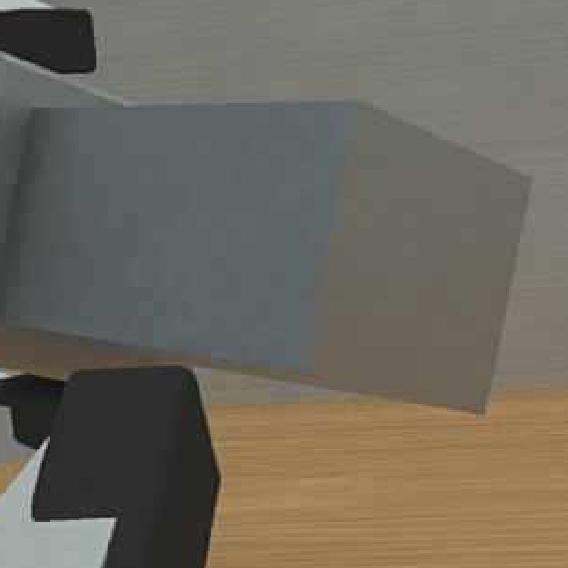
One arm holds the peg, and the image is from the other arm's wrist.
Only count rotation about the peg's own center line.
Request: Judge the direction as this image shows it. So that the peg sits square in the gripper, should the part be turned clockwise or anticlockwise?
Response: anticlockwise

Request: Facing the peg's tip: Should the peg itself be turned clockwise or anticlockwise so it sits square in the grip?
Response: anticlockwise

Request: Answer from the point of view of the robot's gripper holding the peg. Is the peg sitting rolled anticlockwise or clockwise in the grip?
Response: anticlockwise

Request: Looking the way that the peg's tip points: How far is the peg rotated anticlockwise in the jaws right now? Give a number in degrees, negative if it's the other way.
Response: 20
